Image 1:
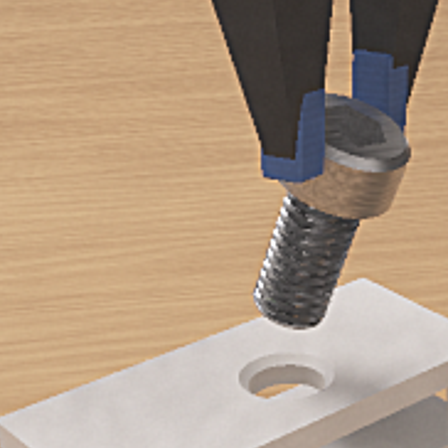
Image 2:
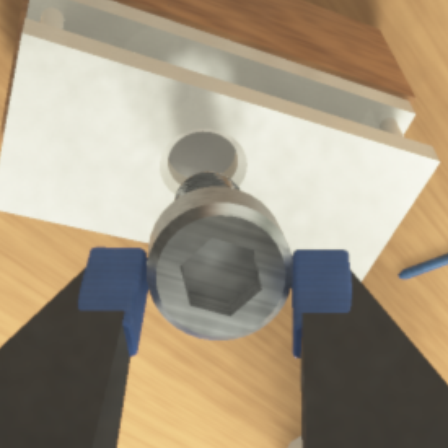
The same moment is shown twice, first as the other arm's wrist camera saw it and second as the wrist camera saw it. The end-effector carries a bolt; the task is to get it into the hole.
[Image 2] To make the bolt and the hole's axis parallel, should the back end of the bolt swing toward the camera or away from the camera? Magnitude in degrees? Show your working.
If it were straight, the bolt would be seen about 38° from end-on
It's seen about 16° from end-on
Its back end leans 38 - 16 = 22° toward the camera, so its leading end points away from the camera
Answer: away, 22 degrees
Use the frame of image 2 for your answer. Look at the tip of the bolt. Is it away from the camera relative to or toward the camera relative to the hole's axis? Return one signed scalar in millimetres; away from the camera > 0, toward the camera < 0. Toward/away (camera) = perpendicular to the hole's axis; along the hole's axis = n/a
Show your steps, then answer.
Image 2: leading end at [208, 205], hole at [203, 167]
Image 1: leading end at [288, 306], hole at [286, 375]
Let g be the gap along the axis, d the offset away from image 2's camera, and s the offset to the right in image 2
s ≈ 0.0 mm
In image 2 it looks 8.3 mm out along the axis: 0.57 g + 0.82 d = 8.3
In image 1 it looks 14.3 mm out along the axis: 0.87 g + 0.24 d - 0.43 s = 14.3
Solving: g = 16.9 mm, d = -1.6 mm
Answer: -1.6
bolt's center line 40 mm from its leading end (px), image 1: [345, 145]
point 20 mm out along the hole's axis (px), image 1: [280, 292]
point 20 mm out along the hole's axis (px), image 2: [210, 219]
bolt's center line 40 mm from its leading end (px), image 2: [219, 269]
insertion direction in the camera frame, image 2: [-0.13, -0.73, 0.67]
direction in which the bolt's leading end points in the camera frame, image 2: [-0.12, -0.42, 0.90]
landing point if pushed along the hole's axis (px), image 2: [203, 161]
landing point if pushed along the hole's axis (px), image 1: [292, 376]
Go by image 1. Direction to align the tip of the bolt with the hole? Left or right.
left
